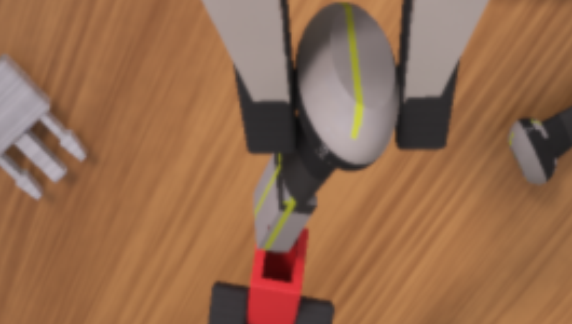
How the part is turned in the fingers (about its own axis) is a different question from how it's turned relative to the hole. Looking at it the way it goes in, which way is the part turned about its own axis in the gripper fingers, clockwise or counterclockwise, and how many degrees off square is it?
5° counterclockwise
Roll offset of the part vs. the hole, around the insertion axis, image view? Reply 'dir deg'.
ccw 12
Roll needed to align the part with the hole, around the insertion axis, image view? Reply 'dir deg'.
cw 12
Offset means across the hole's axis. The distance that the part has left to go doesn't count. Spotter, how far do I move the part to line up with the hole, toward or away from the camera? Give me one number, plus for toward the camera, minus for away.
-1 mm
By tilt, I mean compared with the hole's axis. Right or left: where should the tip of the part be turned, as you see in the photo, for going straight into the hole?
right
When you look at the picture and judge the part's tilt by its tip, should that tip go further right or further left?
The tip should go further right.
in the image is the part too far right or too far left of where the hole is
too far left
